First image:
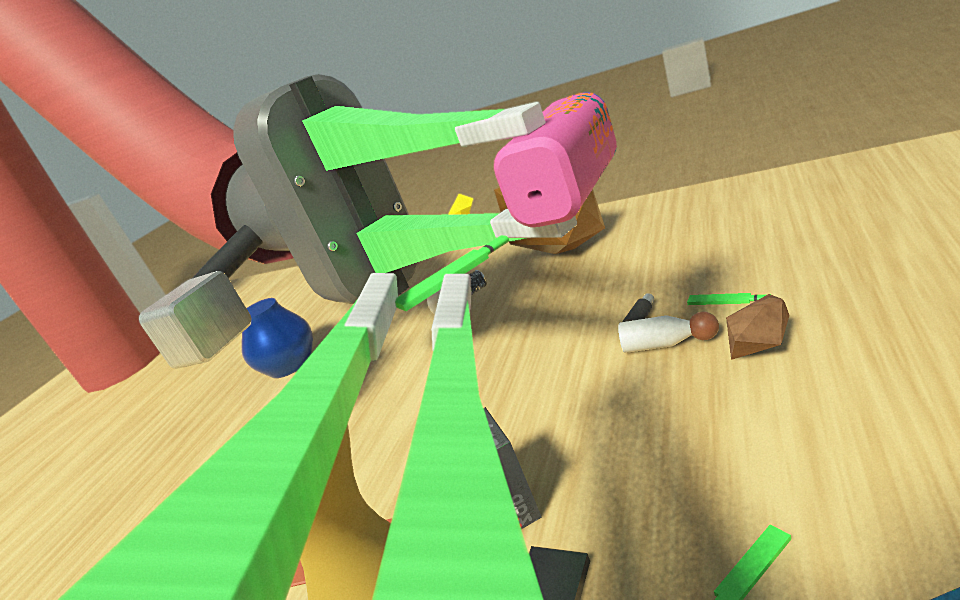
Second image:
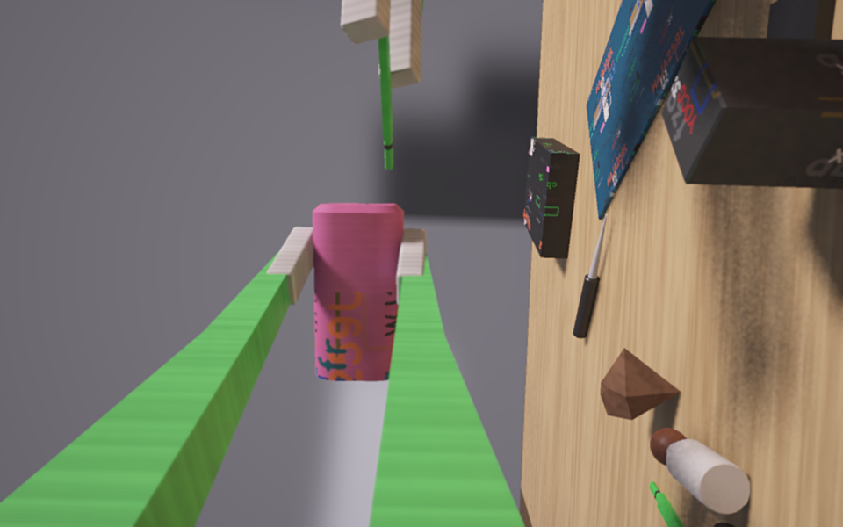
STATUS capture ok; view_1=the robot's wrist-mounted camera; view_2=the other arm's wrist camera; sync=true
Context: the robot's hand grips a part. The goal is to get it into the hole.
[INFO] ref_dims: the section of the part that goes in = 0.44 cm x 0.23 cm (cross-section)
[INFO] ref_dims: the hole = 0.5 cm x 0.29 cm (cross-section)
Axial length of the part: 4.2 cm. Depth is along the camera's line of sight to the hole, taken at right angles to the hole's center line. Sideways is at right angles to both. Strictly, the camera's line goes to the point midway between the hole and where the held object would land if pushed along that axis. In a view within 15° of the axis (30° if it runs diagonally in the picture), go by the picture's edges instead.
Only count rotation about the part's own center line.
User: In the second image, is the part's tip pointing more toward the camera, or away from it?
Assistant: Away
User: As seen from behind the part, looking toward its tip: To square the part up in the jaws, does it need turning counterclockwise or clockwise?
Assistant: Clockwise
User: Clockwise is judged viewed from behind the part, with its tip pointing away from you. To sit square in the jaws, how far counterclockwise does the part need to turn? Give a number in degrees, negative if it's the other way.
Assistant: -28
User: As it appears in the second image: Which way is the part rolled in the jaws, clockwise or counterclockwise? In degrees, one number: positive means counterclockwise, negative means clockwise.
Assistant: 28
